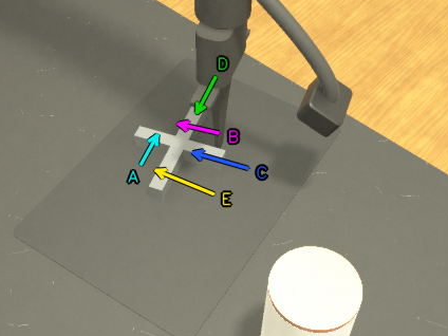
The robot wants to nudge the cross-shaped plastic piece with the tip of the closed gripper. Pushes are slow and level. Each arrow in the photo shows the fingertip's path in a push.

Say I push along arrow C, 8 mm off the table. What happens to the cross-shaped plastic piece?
It slides along with almost no turn.
